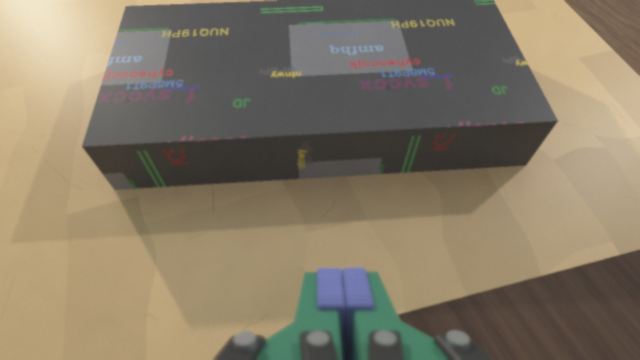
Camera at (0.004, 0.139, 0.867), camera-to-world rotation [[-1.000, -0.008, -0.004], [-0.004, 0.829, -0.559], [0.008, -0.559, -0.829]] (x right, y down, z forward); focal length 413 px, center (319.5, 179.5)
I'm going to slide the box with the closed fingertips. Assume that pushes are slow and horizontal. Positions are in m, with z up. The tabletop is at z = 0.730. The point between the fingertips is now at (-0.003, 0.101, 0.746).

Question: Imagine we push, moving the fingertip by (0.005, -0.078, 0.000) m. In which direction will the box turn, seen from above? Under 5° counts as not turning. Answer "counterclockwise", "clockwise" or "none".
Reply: none

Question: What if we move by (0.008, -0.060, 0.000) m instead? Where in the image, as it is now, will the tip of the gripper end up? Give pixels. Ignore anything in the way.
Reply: (314, 144)

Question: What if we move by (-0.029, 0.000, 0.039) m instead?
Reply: (481, 249)
